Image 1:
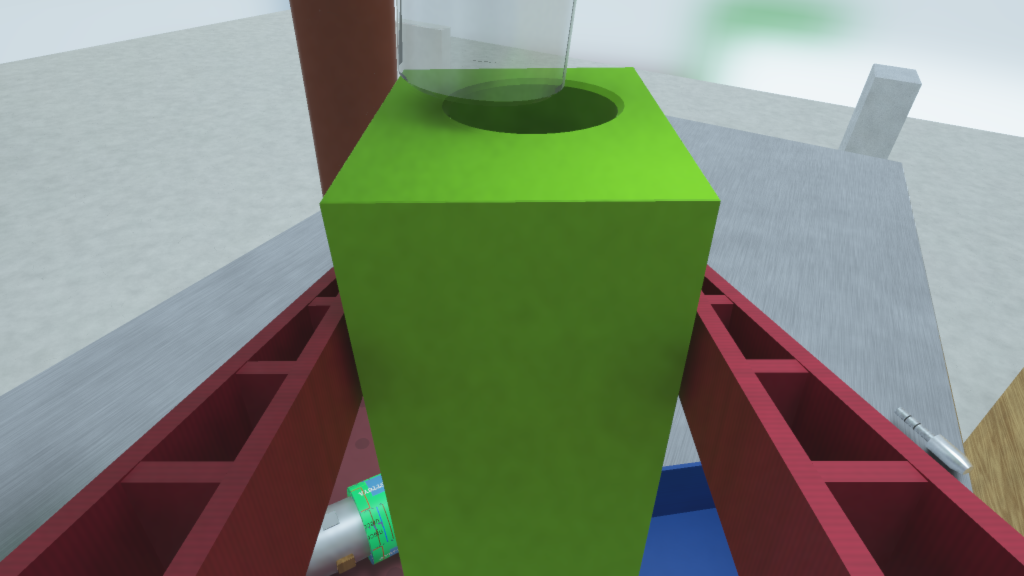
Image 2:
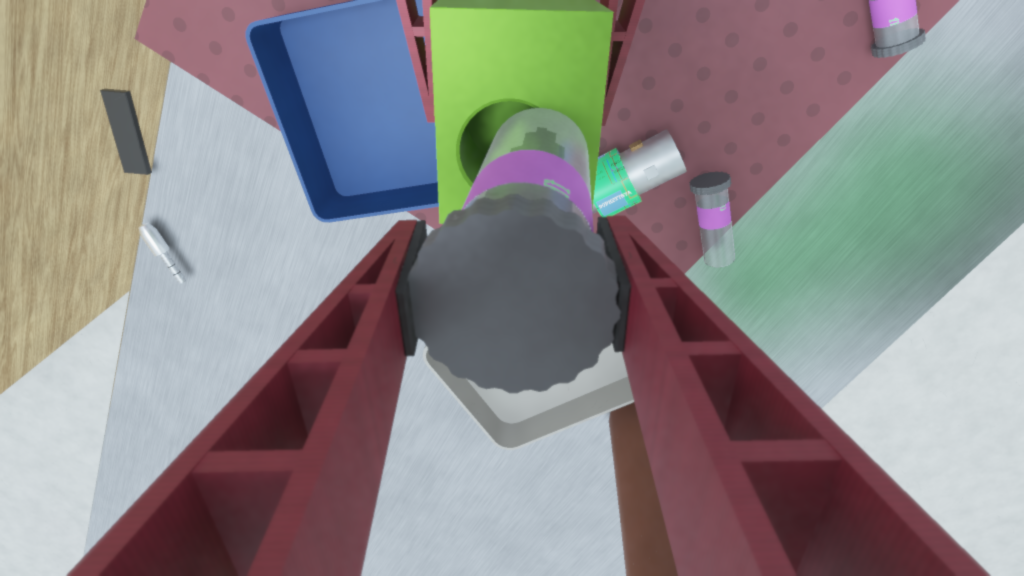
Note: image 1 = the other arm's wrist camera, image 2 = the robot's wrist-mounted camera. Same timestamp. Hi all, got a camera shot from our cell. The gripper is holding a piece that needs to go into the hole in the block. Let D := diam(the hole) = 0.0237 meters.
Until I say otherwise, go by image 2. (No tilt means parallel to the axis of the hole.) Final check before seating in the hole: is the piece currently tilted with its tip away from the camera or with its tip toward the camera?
It is tilted with its tip 2° away from the camera.
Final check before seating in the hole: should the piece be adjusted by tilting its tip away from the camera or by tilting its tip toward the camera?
It should be adjusted by tilting its tip 2° toward the camera.
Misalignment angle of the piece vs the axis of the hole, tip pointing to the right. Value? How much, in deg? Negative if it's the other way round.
6
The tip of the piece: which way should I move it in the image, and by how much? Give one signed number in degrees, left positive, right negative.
6°
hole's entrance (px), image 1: [532, 102]
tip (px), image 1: [481, 81]
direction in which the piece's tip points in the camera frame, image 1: [-0.09, 0.81, 0.59]
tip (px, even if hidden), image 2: [539, 156]
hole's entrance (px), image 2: [509, 153]
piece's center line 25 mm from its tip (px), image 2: [532, 195]
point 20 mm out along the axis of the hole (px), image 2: [509, 183]
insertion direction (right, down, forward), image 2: [-0.01, -0.52, 0.86]
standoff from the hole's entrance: 3 mm
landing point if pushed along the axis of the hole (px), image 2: [538, 152]
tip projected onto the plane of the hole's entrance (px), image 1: [482, 103]
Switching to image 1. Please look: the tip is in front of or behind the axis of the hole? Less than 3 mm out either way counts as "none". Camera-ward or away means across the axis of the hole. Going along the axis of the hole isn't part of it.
none
